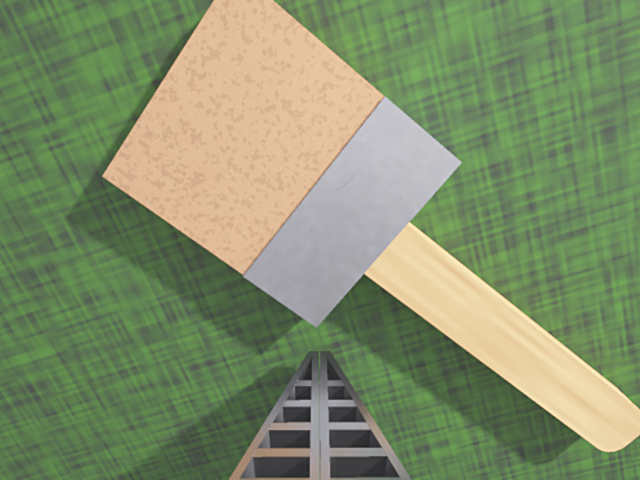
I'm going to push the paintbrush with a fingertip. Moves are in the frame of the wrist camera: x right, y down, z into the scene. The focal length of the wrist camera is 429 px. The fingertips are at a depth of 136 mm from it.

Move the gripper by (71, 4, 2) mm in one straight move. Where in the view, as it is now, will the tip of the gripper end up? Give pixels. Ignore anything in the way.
(541, 382)

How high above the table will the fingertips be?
7 mm

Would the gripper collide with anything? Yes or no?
Yes
